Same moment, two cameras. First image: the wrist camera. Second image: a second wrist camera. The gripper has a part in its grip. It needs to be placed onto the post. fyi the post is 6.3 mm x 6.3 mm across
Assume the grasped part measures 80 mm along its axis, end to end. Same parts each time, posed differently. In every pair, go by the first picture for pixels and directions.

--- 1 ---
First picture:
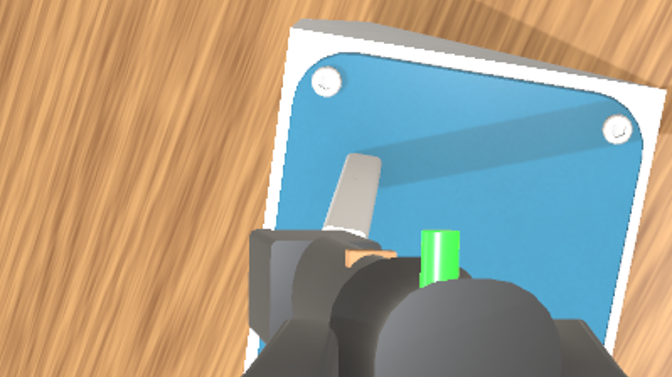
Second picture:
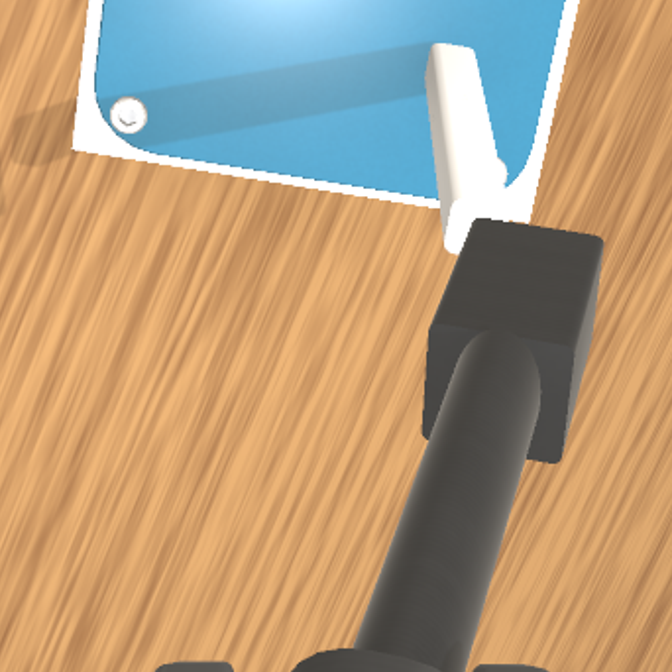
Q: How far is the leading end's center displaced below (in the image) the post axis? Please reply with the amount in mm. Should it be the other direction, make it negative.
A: 0
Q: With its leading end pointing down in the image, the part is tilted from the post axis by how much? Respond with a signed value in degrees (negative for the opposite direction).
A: 8
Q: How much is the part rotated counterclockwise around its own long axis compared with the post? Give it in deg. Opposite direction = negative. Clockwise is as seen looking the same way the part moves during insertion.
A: 7
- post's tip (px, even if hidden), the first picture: (340,252)
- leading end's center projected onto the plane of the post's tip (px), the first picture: (307,255)

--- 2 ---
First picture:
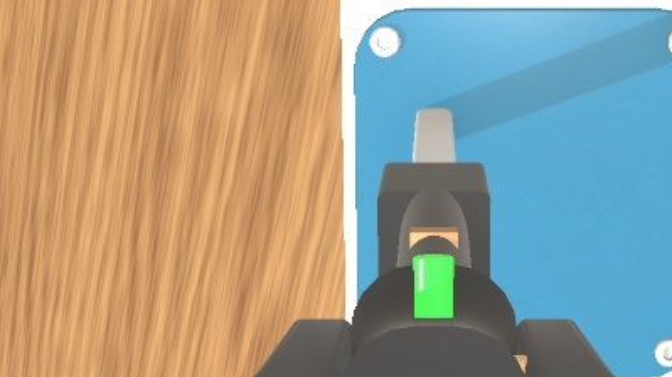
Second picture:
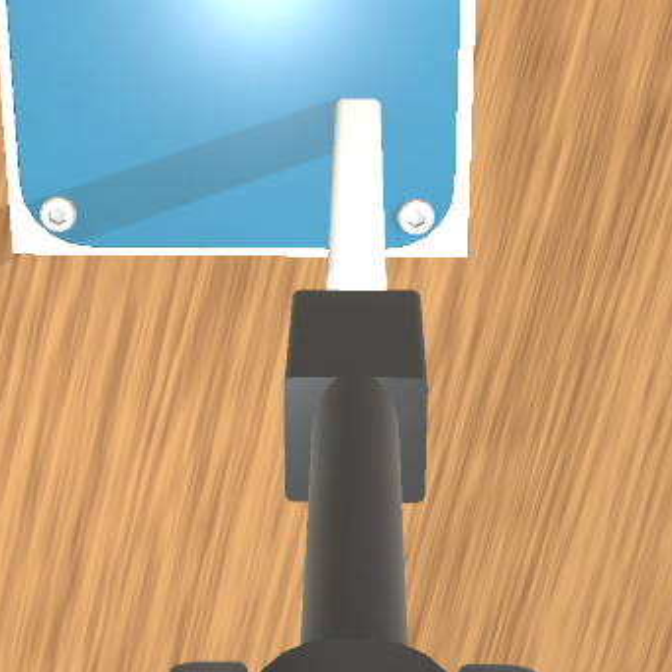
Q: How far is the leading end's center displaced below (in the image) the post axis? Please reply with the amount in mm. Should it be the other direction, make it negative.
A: 0
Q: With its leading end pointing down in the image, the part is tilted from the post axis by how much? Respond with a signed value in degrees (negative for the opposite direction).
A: 0
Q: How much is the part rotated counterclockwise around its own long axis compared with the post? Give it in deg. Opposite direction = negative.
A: 0
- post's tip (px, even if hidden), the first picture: (434,194)
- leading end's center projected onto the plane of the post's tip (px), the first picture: (434,194)

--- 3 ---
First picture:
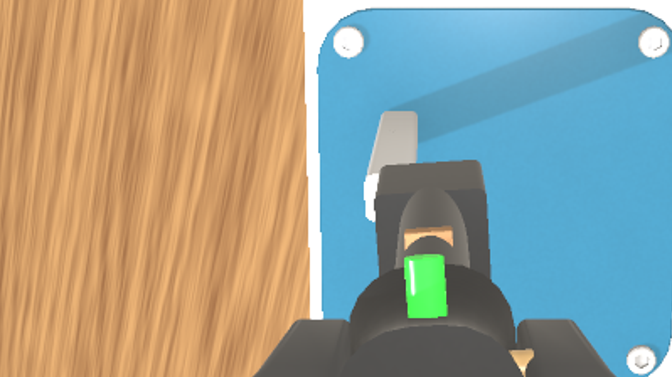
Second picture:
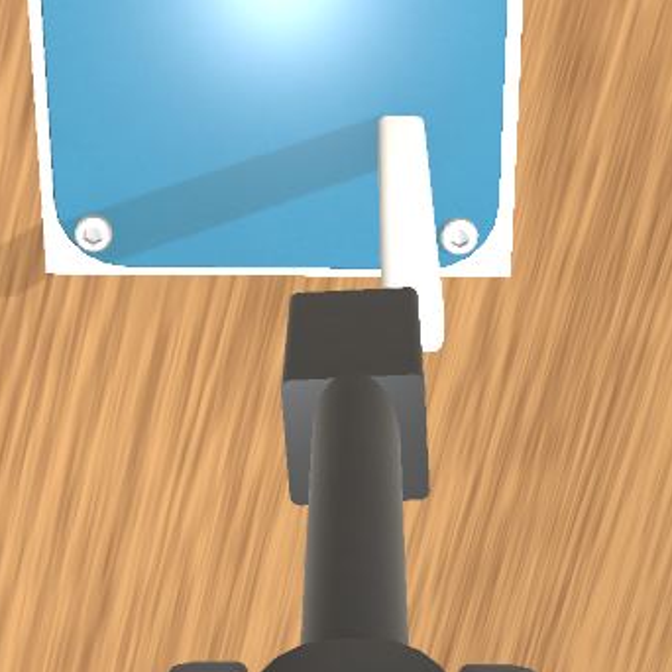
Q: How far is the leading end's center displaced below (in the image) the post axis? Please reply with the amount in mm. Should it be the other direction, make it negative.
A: 1
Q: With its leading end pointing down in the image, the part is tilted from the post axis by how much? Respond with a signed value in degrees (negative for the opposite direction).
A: 0
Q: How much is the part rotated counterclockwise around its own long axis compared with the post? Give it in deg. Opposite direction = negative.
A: 4
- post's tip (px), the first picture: (388,199)
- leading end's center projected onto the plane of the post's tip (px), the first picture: (433,203)

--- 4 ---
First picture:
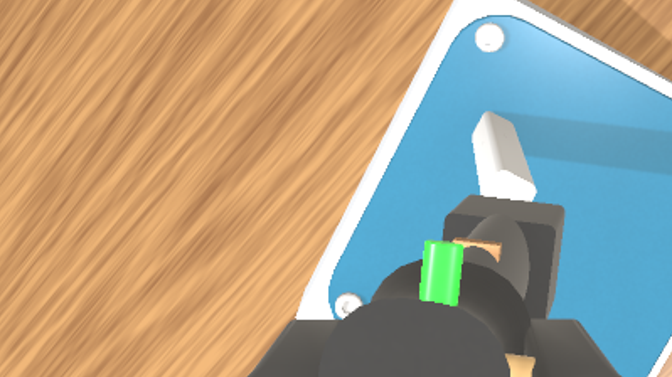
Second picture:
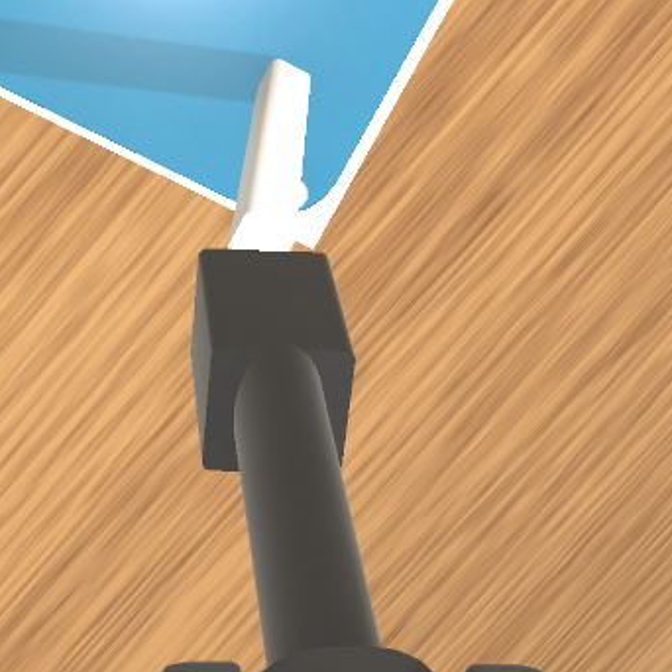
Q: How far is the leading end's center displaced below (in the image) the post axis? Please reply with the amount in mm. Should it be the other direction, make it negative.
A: 2
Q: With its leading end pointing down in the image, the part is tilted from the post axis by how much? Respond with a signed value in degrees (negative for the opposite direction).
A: 5
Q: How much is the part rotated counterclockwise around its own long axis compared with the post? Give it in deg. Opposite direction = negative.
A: 22
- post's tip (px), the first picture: (509,198)
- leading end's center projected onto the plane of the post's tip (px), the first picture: (502,215)

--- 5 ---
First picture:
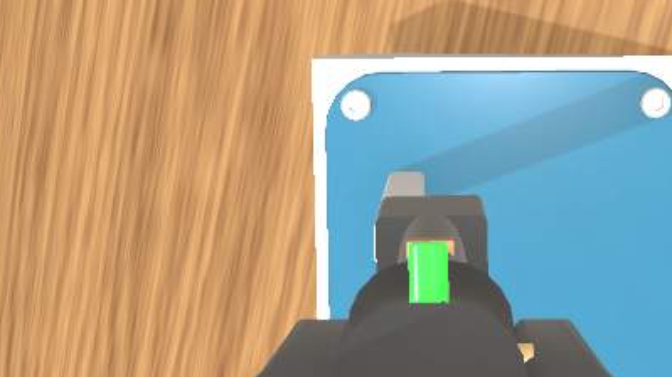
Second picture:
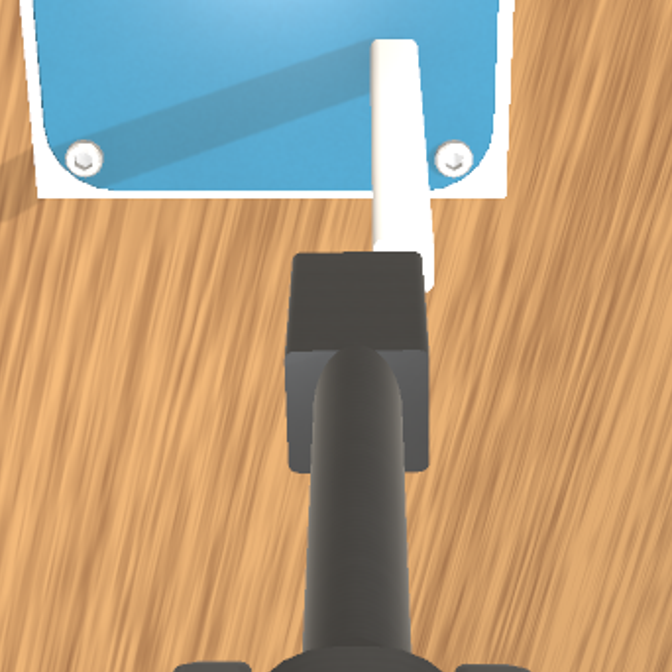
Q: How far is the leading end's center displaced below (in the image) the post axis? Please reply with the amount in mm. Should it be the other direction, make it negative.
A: -1
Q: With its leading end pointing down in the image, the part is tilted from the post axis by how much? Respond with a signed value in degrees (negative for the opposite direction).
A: 0
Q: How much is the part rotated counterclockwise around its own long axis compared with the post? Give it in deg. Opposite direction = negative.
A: 1
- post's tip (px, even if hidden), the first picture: (397,244)
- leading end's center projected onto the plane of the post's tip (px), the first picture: (432,238)
